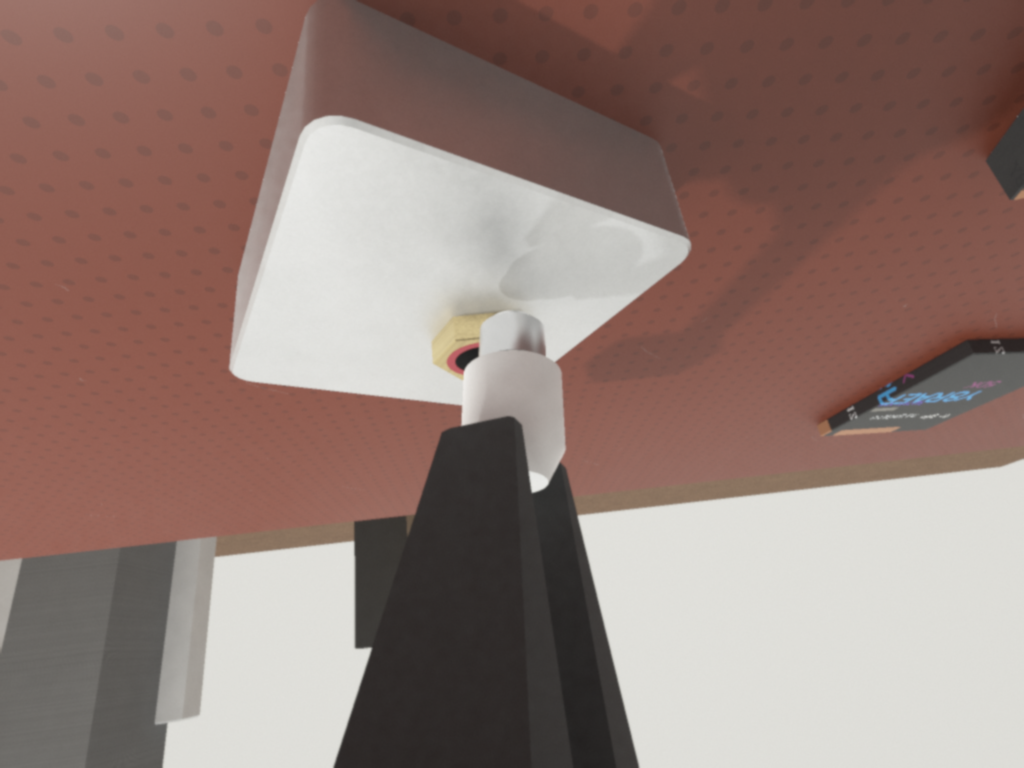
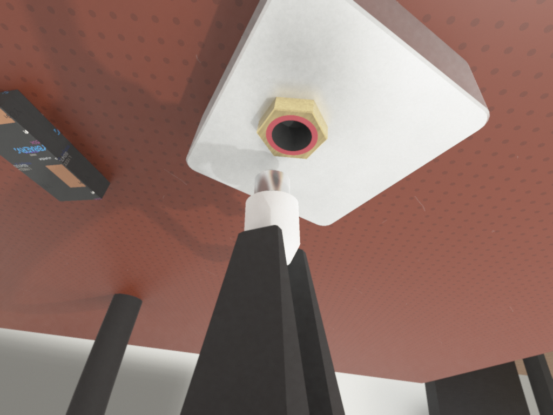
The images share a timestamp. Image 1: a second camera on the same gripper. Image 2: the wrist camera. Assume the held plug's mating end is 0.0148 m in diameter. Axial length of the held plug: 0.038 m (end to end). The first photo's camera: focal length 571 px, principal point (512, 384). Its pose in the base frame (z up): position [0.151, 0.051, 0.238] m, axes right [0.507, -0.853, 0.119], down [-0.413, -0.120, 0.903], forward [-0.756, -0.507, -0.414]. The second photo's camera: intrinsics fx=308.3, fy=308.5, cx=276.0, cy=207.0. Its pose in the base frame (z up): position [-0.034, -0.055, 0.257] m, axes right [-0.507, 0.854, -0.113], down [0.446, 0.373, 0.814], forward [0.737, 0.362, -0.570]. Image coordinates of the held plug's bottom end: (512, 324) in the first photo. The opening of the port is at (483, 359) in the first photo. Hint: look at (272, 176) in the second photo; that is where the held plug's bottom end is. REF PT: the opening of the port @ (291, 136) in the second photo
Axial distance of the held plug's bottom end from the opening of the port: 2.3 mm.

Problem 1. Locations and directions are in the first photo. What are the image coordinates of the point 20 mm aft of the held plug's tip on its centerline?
(512, 401)
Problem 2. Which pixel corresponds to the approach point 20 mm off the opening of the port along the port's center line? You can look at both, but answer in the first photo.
(491, 431)
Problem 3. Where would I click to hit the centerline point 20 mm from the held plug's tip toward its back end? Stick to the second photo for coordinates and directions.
(271, 217)
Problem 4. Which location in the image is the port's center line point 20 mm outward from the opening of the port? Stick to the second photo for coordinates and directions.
(286, 177)
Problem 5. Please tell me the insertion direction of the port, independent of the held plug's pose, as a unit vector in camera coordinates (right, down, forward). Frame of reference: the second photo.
[0.11, -0.81, 0.57]
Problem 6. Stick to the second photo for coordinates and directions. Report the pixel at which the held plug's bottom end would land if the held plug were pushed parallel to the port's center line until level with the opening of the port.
(272, 172)
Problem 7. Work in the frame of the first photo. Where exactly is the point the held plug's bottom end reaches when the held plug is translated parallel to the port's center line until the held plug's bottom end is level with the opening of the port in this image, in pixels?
(511, 315)
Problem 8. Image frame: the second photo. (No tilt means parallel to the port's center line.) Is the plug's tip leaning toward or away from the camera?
It's leaning toward the camera.
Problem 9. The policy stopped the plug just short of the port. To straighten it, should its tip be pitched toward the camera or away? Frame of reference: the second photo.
Its tip should be pitched away from the camera.
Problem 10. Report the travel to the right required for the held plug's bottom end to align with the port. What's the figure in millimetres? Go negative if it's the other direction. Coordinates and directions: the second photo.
5.4
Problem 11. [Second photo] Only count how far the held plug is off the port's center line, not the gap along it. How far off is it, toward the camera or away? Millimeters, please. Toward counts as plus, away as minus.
-21.4 mm
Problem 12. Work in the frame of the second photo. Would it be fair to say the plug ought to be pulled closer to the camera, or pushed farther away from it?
pulled
